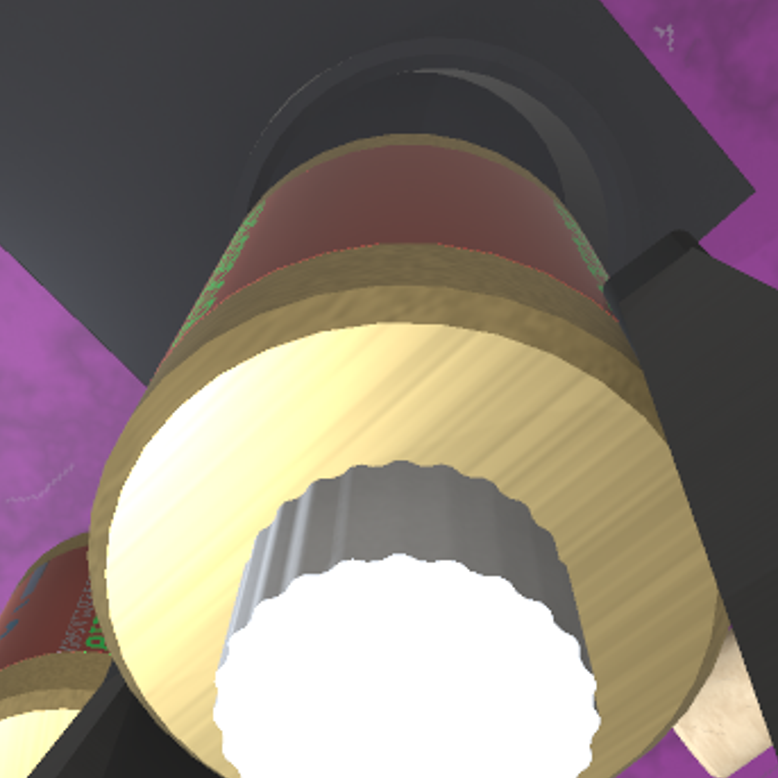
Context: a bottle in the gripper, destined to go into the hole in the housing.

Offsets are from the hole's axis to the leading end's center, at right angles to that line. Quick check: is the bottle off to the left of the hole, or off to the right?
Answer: It's off to the left.
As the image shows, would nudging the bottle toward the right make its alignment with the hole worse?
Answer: No
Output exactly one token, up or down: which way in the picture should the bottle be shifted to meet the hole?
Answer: up
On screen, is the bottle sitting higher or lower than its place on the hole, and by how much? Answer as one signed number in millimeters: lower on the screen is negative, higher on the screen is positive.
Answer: -6 mm
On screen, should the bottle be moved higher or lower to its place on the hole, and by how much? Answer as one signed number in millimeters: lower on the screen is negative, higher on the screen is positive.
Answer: +6 mm
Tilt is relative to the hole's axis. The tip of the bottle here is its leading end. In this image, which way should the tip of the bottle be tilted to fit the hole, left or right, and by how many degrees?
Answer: Left, 7 degrees
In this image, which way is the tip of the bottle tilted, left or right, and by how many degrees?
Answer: Right, 7 degrees
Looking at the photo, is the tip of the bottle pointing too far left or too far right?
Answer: It's pointing too far right.
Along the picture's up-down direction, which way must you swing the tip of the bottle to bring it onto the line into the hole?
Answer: Downward
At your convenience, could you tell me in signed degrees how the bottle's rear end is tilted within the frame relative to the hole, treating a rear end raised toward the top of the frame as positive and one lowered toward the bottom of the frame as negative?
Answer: -8°
